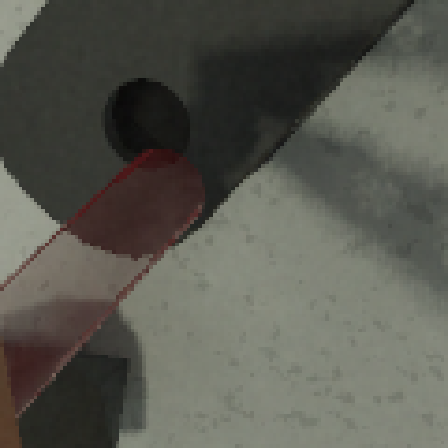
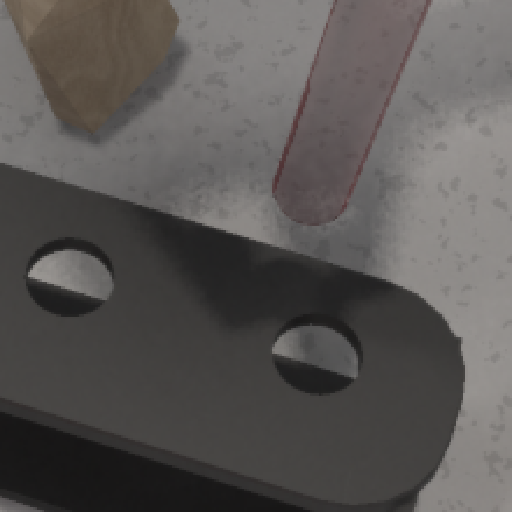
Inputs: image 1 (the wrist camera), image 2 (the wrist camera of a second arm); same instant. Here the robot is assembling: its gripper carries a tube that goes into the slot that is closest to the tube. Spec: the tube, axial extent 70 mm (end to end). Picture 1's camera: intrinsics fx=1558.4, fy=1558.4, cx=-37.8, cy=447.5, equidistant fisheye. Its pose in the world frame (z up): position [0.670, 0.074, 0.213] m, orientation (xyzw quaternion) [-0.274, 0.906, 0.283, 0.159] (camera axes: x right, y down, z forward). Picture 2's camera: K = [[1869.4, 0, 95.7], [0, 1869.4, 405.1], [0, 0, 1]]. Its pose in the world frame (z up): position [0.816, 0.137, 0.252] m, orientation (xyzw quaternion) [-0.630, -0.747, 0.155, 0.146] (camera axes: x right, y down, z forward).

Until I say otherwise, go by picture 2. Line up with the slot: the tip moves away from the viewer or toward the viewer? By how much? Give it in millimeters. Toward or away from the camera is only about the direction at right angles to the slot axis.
Toward, 9.1 mm
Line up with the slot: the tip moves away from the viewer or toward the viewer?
Toward
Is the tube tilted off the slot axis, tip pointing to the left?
Yes
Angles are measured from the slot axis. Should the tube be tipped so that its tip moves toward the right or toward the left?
Its tip should move toward the right.
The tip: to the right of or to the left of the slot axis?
Left
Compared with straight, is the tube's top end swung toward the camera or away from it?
The top end is swung away from the camera.
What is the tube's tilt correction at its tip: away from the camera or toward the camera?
The tip needs 2° away from the camera.
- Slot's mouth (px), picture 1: [146, 124]
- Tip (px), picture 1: [167, 186]
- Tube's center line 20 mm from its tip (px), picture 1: [102, 253]
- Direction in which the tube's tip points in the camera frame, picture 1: [0.45, -0.49, 0.75]
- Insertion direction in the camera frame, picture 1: [0.44, -0.43, 0.79]
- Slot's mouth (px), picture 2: [317, 353]
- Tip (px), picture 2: [309, 195]
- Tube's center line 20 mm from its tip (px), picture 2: [343, 103]
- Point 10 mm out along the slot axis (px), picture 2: [327, 319]
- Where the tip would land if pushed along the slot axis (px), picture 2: [287, 284]
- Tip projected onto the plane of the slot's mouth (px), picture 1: [227, 134]
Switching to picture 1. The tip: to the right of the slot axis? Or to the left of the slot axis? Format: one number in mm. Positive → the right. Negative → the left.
11.1
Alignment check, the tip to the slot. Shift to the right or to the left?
Left
